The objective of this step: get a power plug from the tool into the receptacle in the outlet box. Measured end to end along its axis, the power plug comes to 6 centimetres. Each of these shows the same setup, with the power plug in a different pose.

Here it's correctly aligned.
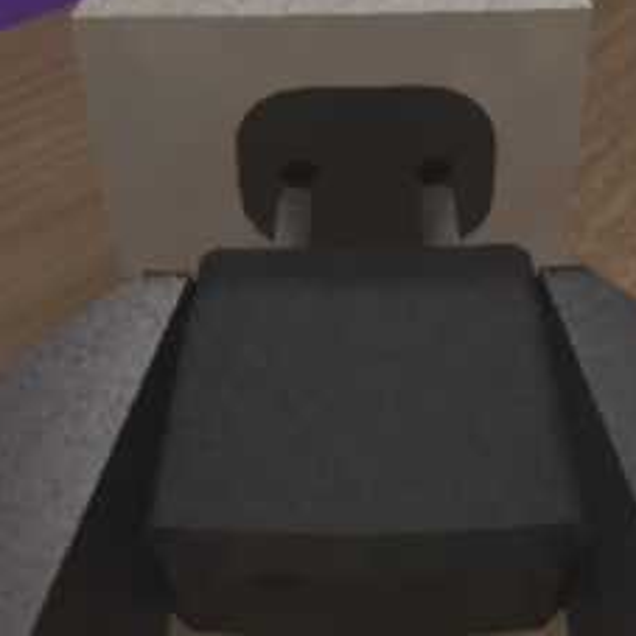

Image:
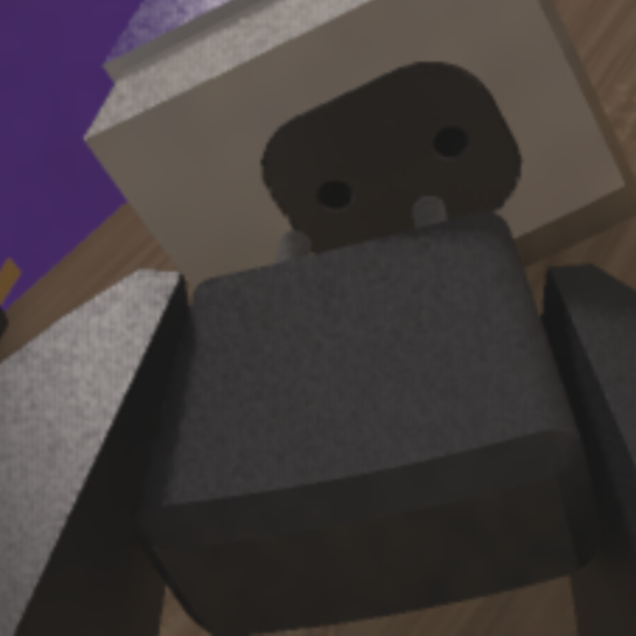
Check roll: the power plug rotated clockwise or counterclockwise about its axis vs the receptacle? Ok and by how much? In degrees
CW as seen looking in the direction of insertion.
11.9 degrees clockwise

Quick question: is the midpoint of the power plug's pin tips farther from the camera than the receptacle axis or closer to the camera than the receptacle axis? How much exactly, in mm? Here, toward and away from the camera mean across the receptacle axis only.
2.1 mm farther

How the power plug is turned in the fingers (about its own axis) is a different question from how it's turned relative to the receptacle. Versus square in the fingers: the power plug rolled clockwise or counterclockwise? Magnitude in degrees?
14.9 degrees counterclockwise

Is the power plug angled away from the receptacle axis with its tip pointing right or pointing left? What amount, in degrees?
0.8 degrees left

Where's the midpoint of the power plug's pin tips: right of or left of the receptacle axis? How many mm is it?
4.6 mm left
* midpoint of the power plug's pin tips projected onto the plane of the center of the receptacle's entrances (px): [361, 184]

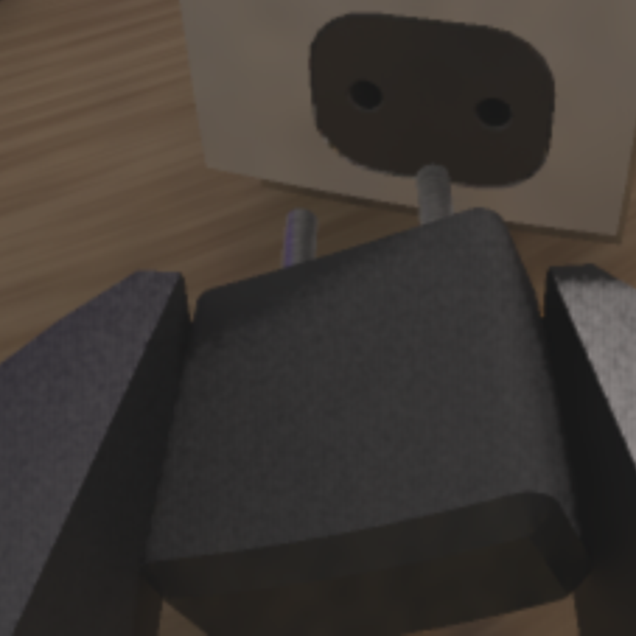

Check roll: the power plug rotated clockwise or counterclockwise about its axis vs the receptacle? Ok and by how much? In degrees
21.7 degrees counterclockwise

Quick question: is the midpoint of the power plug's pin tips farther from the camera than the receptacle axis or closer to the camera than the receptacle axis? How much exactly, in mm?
6.3 mm farther

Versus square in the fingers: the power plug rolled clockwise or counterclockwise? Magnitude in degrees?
21.7 degrees counterclockwise

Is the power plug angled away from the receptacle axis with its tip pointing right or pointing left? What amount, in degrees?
14.7 degrees left

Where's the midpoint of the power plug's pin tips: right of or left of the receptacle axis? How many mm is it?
2.8 mm left
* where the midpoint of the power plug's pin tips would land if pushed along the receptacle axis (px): [397, 128]
